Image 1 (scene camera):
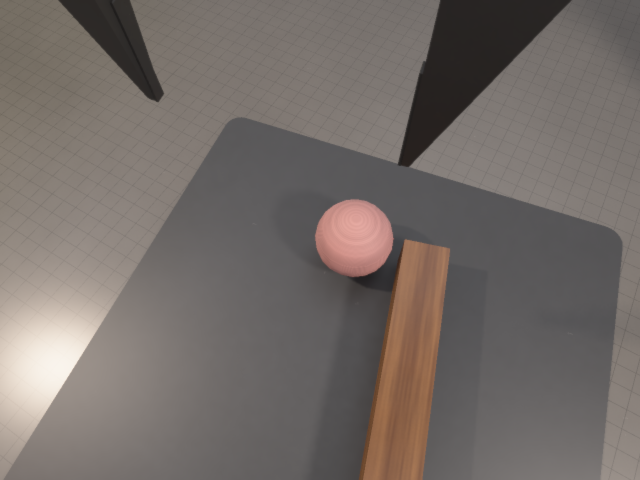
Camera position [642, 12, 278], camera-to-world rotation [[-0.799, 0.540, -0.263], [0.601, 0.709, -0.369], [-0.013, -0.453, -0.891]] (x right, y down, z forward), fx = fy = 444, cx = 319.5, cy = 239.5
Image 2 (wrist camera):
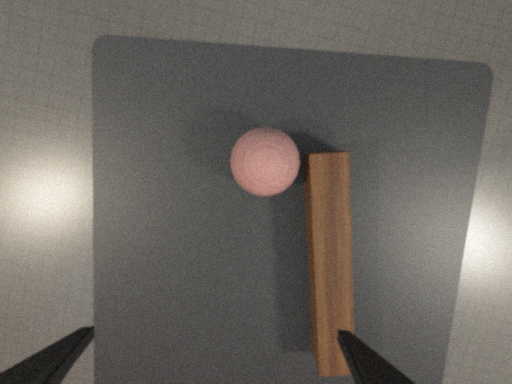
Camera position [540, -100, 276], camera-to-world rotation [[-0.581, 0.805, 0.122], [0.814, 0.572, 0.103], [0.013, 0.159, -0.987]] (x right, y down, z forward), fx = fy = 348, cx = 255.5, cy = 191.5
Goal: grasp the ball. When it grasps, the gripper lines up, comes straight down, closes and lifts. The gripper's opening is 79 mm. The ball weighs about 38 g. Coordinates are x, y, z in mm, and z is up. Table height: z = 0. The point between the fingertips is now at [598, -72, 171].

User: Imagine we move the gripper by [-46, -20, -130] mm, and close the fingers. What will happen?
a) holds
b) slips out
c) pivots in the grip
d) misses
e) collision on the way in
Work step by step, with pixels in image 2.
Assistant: Open fingertips: [190, 157] and [308, 159]
Their height above the table: 41 mm
Way in: clear.
The fingers overlap it by 8 mm from their tips.
They meet a corner or a slope.
That's too steep for friction to hold.
Answer: b
